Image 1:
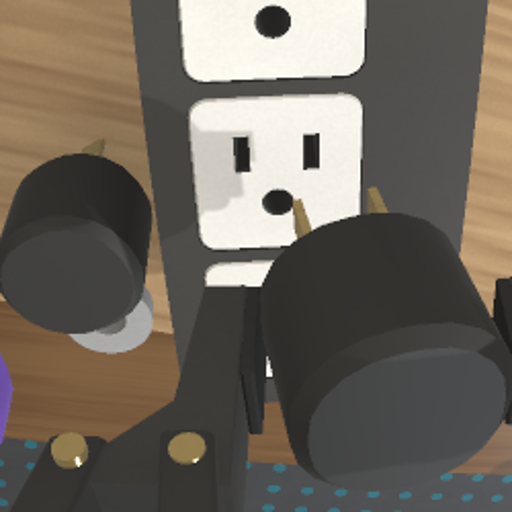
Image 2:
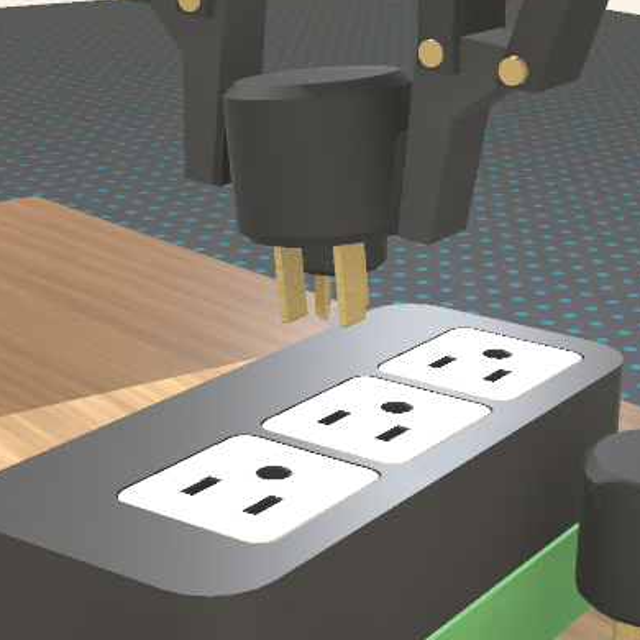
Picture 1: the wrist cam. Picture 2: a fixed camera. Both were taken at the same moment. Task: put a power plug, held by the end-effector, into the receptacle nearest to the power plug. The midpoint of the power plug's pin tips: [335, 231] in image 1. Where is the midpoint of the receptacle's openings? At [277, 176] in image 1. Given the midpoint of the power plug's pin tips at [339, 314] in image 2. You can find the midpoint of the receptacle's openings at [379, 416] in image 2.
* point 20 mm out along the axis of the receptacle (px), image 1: [281, 242]
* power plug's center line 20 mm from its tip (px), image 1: [364, 309]
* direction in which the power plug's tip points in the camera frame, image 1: [-0.25, -0.61, 0.75]
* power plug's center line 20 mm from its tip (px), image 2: [329, 207]
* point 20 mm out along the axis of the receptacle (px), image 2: [382, 312]
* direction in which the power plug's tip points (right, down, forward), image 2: [0.07, 0.98, 0.20]
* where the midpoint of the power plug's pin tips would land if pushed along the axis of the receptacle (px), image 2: [337, 405]
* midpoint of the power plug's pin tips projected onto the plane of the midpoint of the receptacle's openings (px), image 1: [327, 174]
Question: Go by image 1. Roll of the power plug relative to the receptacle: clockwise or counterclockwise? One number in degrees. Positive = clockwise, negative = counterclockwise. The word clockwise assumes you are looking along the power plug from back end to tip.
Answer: -2
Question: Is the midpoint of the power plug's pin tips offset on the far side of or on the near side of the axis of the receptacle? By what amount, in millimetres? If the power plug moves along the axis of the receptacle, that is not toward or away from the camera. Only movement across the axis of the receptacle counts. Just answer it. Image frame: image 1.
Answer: 0.7 mm to the far side
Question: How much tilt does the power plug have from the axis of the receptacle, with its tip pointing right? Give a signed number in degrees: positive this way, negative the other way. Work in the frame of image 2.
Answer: 6
